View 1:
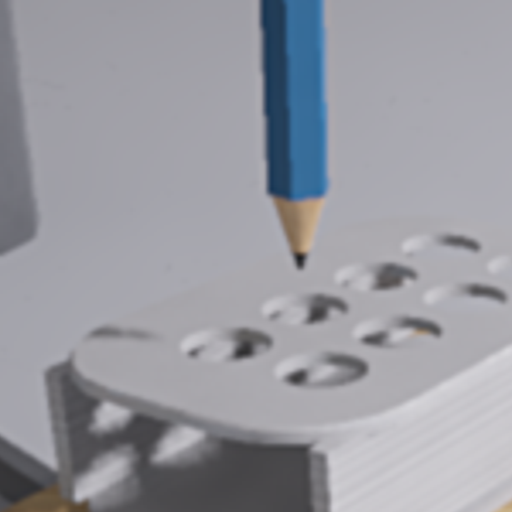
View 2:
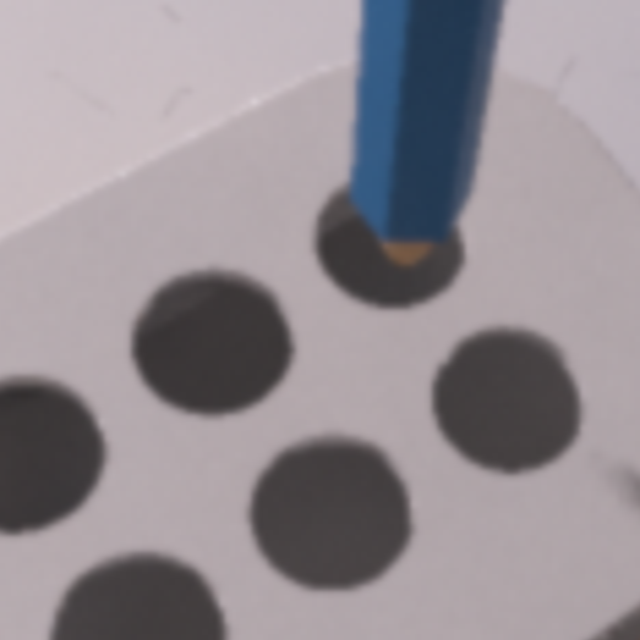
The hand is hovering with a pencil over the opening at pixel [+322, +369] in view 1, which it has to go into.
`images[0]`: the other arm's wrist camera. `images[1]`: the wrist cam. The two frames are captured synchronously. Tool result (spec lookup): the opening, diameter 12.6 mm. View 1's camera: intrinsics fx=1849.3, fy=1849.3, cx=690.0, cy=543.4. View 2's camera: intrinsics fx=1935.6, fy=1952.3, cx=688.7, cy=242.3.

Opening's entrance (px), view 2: [391, 239]
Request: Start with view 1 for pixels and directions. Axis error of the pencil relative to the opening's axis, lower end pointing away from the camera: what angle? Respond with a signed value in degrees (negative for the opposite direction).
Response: 1
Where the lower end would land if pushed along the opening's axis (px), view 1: [305, 349]
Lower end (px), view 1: [300, 268]
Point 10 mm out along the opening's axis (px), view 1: [317, 300]
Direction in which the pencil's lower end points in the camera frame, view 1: [-0.07, 0.88, 0.47]
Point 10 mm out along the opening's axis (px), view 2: [401, 182]
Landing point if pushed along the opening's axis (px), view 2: [390, 328]
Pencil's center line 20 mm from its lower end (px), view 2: [419, 128]
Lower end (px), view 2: [403, 265]
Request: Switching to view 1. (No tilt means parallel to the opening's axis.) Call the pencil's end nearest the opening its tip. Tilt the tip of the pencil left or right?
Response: Right
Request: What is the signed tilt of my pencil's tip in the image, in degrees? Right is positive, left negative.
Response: -2°
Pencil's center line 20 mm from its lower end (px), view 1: [295, 124]
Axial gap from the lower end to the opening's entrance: 11.8 mm
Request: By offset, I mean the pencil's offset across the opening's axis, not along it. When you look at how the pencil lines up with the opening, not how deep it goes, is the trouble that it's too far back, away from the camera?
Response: Yes
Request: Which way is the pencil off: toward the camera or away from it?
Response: Away from the camera, 7.7 mm.
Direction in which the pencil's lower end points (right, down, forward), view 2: [-0.18, 0.46, 0.87]
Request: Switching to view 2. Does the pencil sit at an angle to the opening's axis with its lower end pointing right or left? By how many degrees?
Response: 2° right
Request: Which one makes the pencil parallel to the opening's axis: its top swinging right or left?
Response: Right
